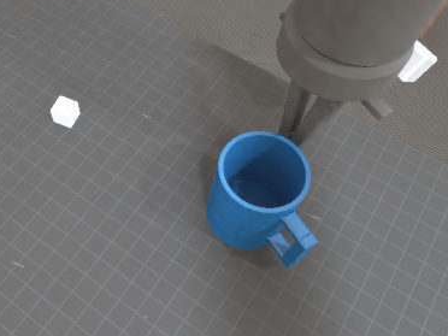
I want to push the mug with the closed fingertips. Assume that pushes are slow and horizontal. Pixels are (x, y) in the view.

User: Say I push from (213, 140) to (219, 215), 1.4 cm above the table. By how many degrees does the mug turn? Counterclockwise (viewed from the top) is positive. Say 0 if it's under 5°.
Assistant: 45
